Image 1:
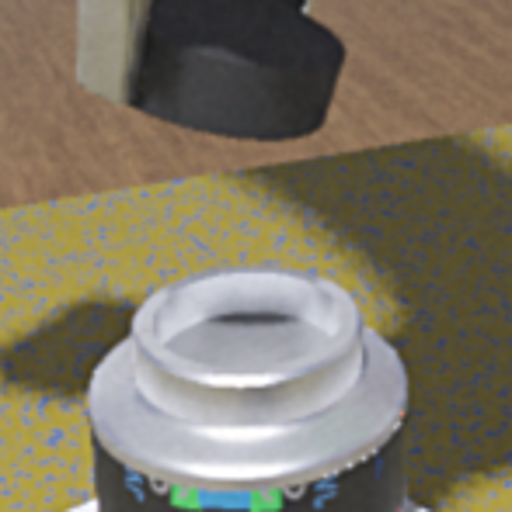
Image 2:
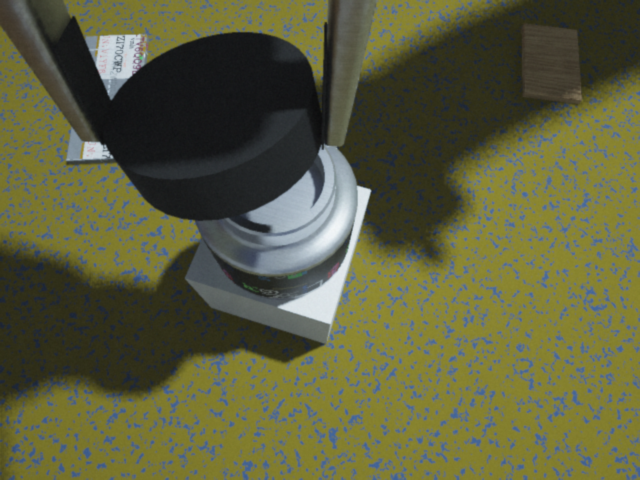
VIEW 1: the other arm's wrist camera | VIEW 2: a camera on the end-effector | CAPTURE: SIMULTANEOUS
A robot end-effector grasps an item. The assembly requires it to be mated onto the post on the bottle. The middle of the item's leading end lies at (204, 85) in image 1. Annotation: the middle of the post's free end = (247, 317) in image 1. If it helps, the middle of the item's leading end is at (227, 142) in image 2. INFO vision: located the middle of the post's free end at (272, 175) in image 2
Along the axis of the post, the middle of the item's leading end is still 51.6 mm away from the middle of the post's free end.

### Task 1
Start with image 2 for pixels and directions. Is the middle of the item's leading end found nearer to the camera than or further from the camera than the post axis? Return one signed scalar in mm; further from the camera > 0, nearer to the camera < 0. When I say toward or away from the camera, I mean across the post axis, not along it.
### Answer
-14.2

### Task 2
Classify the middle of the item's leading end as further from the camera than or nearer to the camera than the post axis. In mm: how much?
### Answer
nearer, 14.2 mm

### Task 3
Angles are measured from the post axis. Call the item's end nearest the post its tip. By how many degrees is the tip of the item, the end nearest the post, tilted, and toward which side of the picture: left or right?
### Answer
6.9° to the right

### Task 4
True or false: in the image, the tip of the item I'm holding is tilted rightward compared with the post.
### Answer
True

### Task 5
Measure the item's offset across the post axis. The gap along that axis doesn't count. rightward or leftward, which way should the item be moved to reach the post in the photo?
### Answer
rightward

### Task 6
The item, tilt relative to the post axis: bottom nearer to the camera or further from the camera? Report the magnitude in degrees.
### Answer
nearer, 15.2°

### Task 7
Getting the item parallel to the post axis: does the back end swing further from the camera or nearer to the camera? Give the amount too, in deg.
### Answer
nearer, 15.2°
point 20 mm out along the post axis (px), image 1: (245, 240)
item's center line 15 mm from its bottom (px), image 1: (221, 25)
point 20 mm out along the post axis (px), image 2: (268, 150)
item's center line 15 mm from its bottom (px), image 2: (209, 101)
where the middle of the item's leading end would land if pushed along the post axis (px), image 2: (249, 213)
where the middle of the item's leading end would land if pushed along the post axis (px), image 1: (212, 283)

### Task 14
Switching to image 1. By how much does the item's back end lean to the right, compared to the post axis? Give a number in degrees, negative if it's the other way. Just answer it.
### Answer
16.7

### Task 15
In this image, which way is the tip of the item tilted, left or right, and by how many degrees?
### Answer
Left, 16.7 degrees

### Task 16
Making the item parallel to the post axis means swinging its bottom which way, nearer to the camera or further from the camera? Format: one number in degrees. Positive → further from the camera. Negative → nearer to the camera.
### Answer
0.3

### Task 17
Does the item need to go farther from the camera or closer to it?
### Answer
Closer to the camera, by 17.2 mm.

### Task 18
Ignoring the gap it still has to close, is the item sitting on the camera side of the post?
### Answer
No
